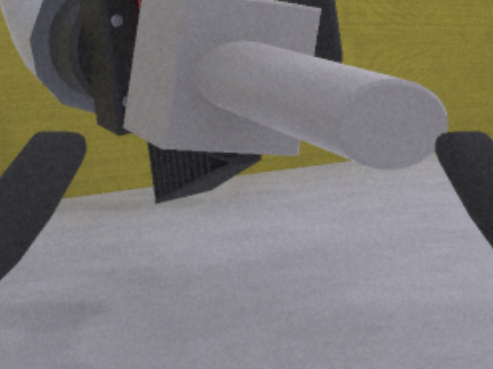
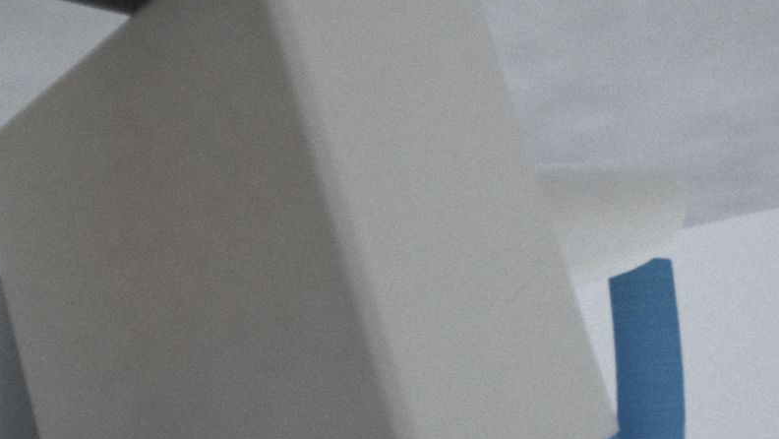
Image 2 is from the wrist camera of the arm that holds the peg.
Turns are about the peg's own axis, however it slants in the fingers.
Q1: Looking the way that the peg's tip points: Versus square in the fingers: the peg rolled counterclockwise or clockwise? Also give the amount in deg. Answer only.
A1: 16° counterclockwise

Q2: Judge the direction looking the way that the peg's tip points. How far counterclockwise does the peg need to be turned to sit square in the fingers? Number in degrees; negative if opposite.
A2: -16

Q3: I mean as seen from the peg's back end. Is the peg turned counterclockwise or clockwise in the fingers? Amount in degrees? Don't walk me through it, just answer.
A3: 16° counterclockwise
